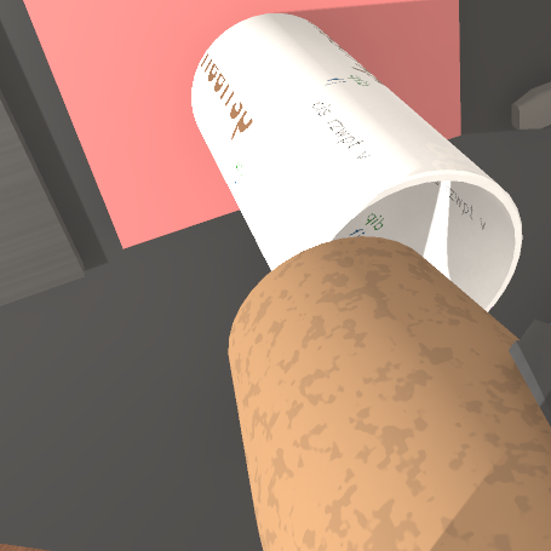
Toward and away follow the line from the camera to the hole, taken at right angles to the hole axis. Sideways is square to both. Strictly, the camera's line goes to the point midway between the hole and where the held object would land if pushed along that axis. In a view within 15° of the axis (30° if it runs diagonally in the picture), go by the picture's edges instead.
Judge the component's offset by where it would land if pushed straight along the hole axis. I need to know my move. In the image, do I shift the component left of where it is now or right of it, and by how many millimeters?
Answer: Right of it, 12.3 mm

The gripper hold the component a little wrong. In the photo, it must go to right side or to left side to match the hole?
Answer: Right side

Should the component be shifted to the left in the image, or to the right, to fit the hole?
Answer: It should be shifted to the right.

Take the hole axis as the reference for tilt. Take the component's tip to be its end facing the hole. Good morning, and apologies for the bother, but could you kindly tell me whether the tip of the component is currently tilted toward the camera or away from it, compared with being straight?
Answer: Away

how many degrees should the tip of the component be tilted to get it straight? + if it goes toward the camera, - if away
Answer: +2.2°

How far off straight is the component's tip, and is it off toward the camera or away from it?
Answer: 2.2°, away from the camera

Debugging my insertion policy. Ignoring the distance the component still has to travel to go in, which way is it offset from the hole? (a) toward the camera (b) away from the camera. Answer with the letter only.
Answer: a
